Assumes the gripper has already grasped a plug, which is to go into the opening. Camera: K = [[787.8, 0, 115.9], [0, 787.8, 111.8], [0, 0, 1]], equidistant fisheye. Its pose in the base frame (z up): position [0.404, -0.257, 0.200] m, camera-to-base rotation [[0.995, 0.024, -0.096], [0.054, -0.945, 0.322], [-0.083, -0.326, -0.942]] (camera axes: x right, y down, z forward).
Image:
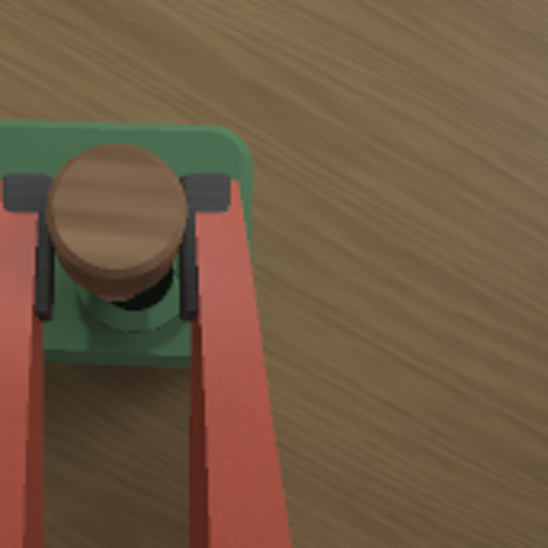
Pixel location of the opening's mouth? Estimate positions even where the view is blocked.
(134, 272)
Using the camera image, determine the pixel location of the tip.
(116, 274)
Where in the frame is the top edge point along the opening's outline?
(134, 233)
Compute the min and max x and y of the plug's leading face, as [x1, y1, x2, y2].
[88, 246, 144, 301]
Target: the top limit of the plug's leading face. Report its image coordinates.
(116, 246)
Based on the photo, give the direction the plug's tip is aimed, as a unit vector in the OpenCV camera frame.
[0.00, 0.41, 0.91]
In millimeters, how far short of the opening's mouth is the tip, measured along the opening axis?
Hard to tell from nearly end-on: about 0 to 8 mm. A side view would settle it.
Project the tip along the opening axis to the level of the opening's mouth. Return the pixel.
(116, 274)
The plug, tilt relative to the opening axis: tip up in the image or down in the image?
down
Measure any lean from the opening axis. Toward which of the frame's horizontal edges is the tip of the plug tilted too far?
Toward the bottom edge
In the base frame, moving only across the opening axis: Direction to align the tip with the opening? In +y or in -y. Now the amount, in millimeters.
+y, 1 mm
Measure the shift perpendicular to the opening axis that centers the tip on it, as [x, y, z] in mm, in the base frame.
[3.2, 0.6, 0.0]
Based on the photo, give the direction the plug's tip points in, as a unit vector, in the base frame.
[-0.08, -0.09, -0.99]
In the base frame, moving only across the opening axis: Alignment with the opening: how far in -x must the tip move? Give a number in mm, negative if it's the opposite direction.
-3
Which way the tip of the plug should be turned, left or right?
It should be turned to the right.
